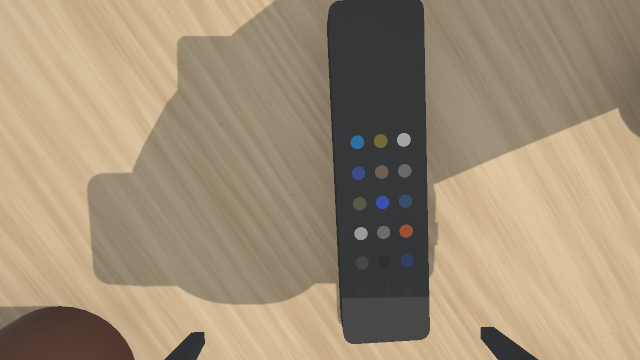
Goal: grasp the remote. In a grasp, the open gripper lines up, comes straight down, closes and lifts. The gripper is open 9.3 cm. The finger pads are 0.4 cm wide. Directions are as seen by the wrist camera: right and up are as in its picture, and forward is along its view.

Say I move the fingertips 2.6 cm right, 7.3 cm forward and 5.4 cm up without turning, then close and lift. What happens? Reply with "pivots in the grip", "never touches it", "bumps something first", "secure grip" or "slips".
secure grip

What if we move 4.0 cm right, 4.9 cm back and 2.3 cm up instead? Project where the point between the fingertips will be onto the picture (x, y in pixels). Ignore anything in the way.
(563, 329)

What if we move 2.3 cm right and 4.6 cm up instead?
(413, 198)

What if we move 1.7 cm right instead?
(393, 335)
